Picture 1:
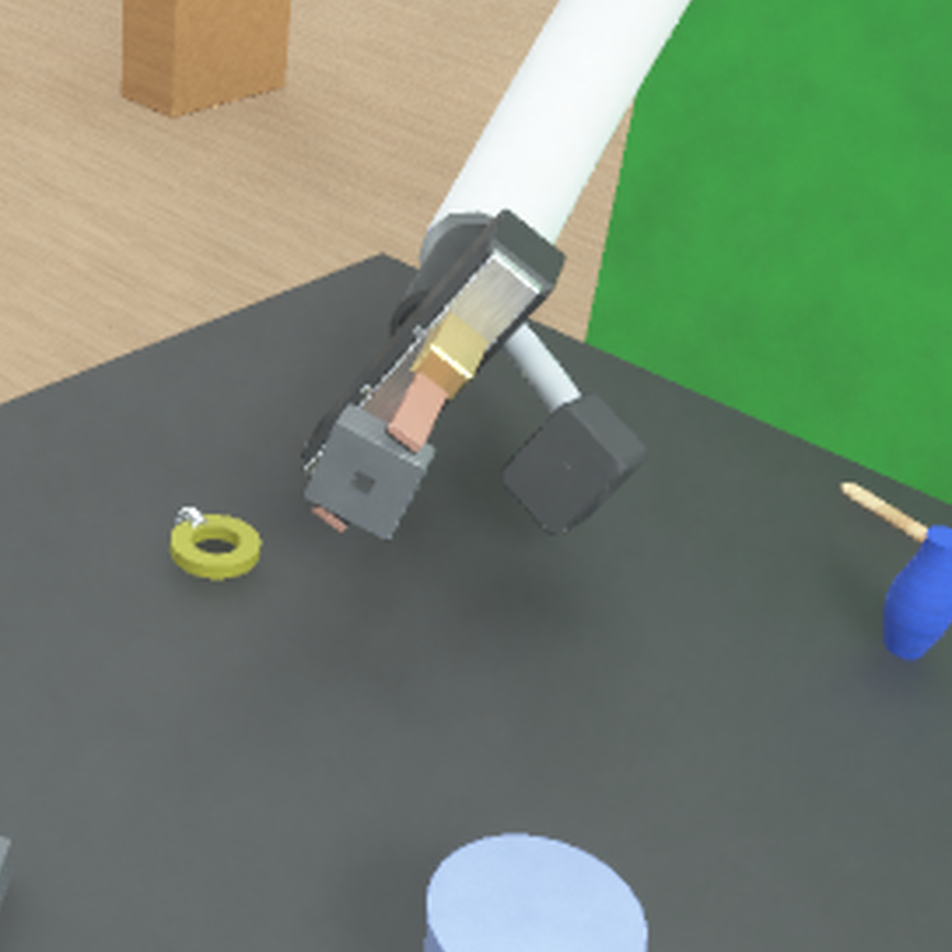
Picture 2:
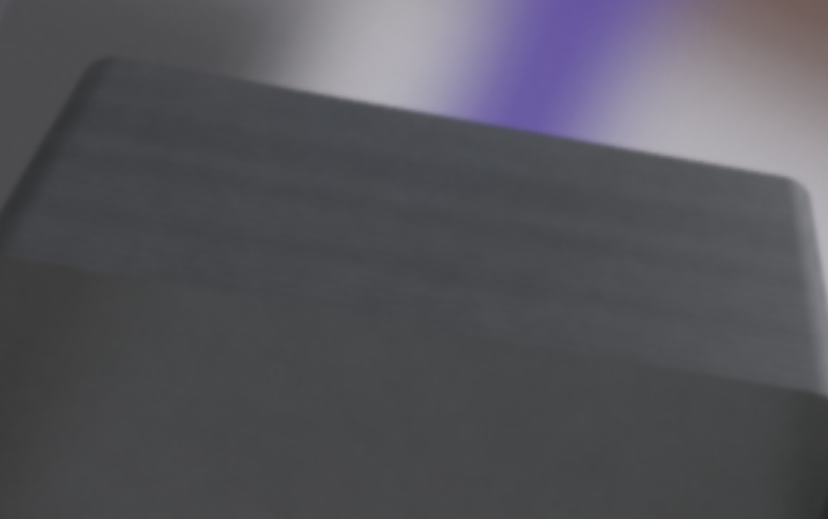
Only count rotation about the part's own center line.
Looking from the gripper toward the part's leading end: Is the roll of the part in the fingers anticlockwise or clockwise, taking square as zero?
clockwise
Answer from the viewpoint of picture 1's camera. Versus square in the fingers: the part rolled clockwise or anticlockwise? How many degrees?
anticlockwise, 14°
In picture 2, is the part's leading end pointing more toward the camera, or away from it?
away
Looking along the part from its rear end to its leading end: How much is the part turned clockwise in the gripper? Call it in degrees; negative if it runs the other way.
14
